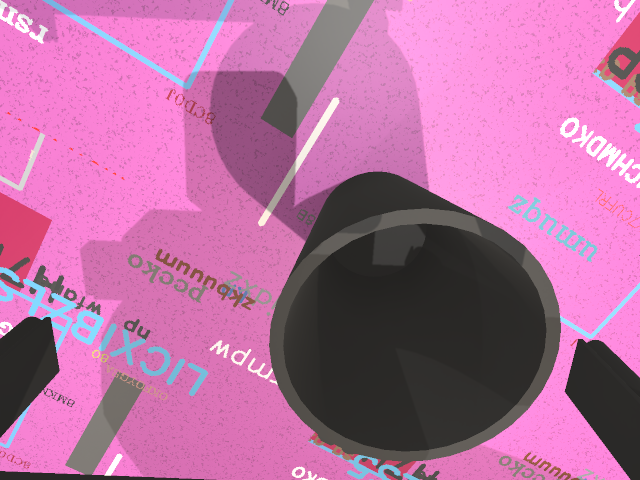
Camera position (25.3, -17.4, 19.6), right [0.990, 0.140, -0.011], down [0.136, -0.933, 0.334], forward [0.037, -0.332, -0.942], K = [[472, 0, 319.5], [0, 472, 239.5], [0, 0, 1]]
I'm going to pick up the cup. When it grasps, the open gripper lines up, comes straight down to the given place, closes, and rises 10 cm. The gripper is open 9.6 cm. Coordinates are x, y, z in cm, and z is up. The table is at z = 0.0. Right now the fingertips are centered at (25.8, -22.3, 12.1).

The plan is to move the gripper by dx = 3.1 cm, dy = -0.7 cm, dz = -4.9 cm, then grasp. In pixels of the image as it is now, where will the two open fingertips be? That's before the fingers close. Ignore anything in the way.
(256, 286) and (585, 299)

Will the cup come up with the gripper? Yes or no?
Yes
